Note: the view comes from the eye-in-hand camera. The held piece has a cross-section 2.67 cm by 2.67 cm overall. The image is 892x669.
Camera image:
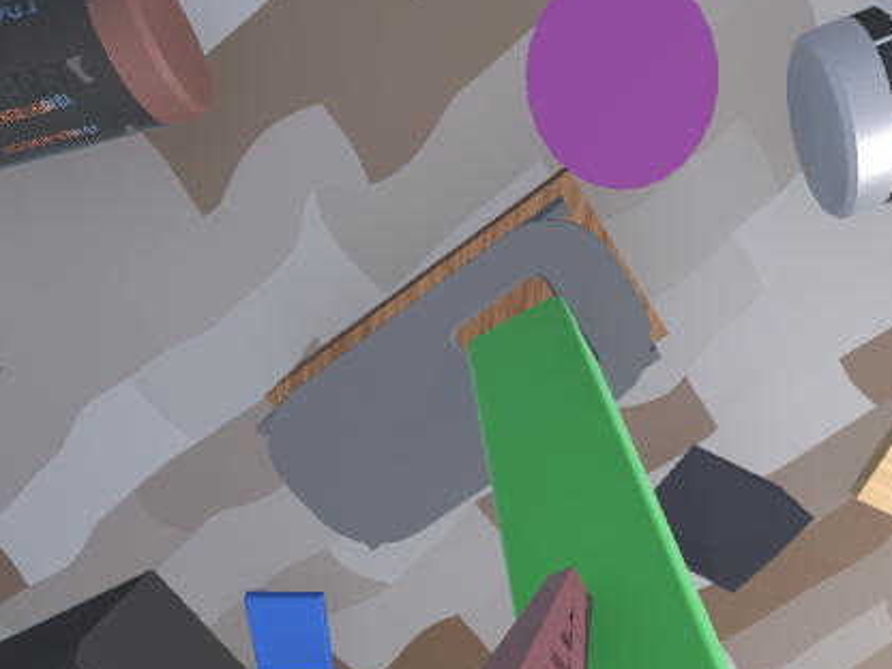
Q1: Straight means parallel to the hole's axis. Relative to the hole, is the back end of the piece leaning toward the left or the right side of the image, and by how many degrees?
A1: Toward the right side, 7.7 degrees
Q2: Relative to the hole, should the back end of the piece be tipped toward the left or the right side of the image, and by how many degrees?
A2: Toward the left side, 7.7 degrees
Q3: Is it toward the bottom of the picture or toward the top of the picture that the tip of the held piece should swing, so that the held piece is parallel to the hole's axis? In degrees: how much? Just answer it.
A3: down, 13.7°
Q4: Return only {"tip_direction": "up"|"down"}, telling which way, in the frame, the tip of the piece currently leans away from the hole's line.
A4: {"tip_direction": "up"}
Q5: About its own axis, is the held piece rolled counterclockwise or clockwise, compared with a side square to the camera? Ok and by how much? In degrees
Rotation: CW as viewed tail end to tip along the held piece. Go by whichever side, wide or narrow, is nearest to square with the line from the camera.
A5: counterclockwise, 12.0°
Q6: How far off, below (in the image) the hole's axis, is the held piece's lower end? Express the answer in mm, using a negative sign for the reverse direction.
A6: 1.8
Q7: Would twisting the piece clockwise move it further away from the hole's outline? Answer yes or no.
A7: Yes
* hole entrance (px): [526, 349]
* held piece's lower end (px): [536, 361]
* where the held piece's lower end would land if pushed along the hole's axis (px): [536, 356]
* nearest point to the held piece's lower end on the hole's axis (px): [525, 355]
